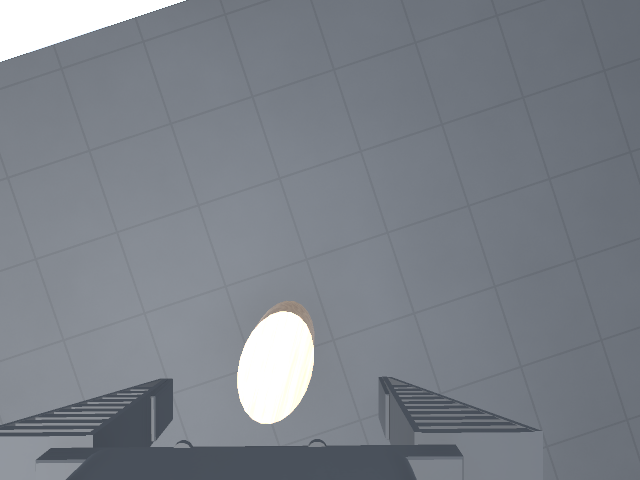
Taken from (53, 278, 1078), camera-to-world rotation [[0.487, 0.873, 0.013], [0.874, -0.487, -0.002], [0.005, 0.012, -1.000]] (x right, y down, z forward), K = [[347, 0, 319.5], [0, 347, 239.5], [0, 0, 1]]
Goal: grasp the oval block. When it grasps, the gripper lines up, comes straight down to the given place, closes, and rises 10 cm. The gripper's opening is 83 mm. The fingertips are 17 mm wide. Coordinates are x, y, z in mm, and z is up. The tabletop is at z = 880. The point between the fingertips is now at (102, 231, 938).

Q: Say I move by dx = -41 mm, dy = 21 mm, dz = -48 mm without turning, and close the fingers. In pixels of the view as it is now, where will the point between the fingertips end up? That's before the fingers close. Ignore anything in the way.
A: (283, 271)

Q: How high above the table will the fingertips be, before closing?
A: 10 mm

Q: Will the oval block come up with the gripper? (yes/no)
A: no
